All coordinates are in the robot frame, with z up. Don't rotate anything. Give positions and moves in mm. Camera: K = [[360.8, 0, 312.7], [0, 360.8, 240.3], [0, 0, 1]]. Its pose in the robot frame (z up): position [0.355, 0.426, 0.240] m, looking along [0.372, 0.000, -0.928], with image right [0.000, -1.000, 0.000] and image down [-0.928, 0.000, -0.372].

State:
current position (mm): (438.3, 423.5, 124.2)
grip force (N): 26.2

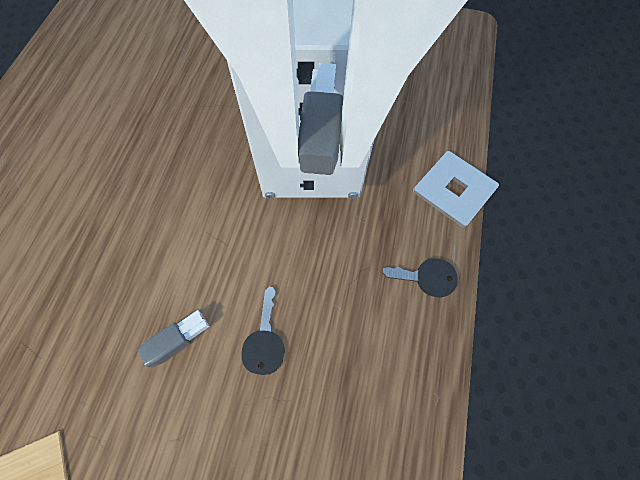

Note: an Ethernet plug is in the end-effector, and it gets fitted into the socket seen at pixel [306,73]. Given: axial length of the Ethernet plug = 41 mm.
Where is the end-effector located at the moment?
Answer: (438.3, 423.5, 124.2)

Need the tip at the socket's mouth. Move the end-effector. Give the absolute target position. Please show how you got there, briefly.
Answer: Now at (438.3, 423.5, 124.2)
Move by (4.9, 8.3, -4.0)
x: 438.3 + 4.9 = 443.2
y: 423.5 + 8.3 = 431.8
z: 124.2 - 4.0 = 120.2
Answer: (443.2, 431.8, 120.2)

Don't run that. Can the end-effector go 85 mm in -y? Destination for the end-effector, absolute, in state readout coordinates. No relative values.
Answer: (438.3, 338.5, 124.2)
